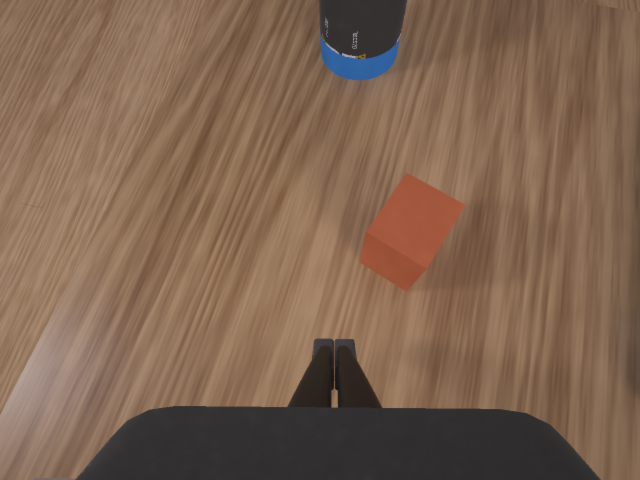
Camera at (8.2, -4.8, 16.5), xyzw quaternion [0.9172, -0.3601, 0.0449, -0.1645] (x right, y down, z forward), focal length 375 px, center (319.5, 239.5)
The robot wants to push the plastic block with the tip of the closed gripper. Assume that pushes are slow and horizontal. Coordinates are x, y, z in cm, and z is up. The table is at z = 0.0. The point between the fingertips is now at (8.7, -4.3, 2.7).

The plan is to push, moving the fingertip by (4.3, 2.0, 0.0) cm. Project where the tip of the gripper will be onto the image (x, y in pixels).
(377, 232)

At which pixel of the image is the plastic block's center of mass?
(406, 236)

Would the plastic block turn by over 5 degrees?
Yes.
